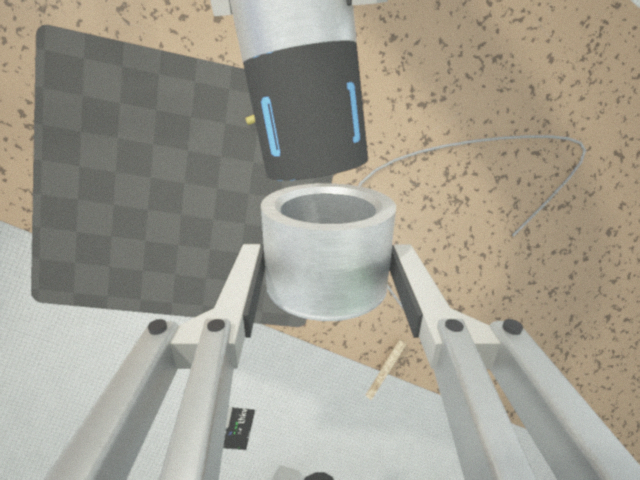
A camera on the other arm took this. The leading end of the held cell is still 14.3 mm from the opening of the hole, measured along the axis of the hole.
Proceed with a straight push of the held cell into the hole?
No. Tilt the held cell's back end 9° to the right and 4° toward the viewer, pivoting on its leading end. Shift the held cell 3.9 mm to the right and 6.8 mm away from the viewer. Then guide it straight in.
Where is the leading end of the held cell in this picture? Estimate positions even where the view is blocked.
(317, 168)
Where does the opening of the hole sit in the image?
(328, 202)
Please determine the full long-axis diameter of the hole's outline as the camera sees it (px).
96 px
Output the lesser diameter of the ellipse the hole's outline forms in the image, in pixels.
33 px
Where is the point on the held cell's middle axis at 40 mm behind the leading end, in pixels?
(295, 26)
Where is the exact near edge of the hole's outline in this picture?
(328, 221)
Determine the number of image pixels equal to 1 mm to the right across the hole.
2.8
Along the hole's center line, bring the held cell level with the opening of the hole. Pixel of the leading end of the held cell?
(316, 209)
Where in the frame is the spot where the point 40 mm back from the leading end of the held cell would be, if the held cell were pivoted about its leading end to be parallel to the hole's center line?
(317, 22)
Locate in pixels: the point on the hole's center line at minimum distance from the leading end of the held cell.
(328, 162)
